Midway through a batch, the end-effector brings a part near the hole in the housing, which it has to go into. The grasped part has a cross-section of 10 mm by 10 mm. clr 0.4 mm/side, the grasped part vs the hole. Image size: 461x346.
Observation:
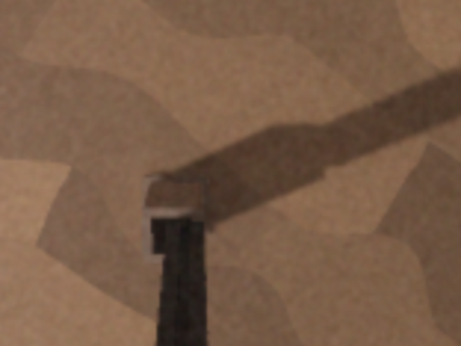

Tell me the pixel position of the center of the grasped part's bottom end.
(186, 239)
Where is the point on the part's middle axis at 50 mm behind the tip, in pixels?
(183, 341)
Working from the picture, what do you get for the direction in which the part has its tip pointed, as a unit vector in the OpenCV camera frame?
[-0.02, -0.46, 0.89]
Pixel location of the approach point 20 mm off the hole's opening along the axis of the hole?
(166, 268)
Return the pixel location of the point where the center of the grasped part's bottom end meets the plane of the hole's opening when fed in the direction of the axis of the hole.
(186, 237)
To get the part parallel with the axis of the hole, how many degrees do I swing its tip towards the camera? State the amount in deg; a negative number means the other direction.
-1
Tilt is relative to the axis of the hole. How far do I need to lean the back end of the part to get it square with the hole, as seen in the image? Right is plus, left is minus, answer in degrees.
-2°
